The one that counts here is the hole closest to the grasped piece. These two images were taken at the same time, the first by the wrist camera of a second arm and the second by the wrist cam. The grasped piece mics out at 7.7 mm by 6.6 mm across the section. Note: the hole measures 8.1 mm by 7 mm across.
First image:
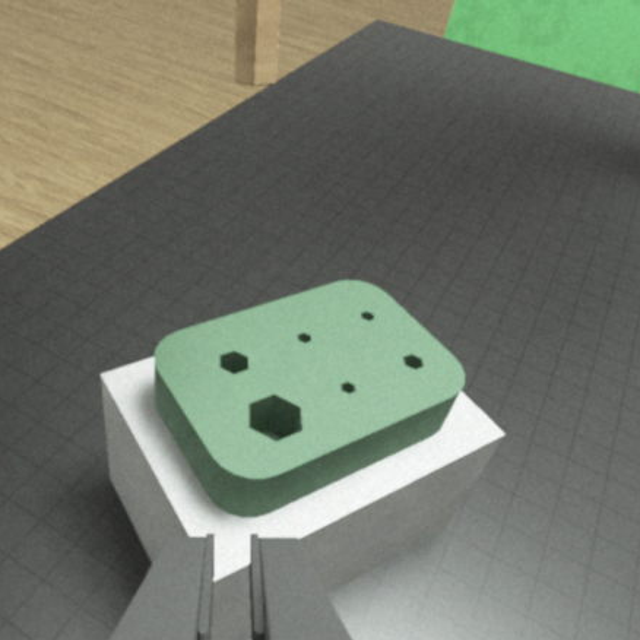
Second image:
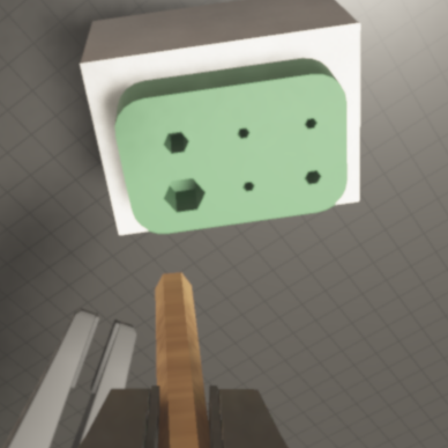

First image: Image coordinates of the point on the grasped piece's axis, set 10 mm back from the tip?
(258, 12)
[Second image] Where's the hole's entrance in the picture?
(176, 142)
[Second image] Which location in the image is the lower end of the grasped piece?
(173, 286)
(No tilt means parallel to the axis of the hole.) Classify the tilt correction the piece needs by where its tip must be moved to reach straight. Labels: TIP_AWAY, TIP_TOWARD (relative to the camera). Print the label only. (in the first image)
TIP_AWAY
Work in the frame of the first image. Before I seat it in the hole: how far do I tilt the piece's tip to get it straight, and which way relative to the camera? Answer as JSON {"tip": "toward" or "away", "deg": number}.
{"tip": "away", "deg": 9.2}
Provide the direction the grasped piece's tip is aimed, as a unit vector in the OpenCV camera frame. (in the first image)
[-0.03, 0.82, 0.58]
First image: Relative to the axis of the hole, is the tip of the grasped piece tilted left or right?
Right
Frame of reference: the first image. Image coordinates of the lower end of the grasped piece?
(255, 81)
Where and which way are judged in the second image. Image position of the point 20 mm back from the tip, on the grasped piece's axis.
(176, 338)
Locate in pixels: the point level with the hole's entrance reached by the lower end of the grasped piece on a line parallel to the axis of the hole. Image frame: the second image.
(166, 146)
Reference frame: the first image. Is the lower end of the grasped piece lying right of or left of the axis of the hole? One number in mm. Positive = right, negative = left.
-2.2
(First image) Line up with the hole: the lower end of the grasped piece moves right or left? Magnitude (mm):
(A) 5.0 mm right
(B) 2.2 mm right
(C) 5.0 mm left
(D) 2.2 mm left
B
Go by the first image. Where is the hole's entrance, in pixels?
(234, 362)
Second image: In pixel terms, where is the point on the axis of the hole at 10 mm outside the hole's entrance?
(177, 157)
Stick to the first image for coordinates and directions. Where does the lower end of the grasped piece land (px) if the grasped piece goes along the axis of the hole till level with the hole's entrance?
(224, 368)
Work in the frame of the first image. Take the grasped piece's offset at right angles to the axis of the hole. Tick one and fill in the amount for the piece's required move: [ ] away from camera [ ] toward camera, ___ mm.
Away from camera, 2.3 mm
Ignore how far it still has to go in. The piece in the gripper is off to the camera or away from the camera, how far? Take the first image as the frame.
To the camera, 2.3 mm.
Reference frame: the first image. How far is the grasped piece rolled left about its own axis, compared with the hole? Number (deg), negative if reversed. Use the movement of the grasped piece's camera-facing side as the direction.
4.4
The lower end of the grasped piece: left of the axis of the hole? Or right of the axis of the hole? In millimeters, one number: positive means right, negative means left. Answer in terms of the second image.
-3.1
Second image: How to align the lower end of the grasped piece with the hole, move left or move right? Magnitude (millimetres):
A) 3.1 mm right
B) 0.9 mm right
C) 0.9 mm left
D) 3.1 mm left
A
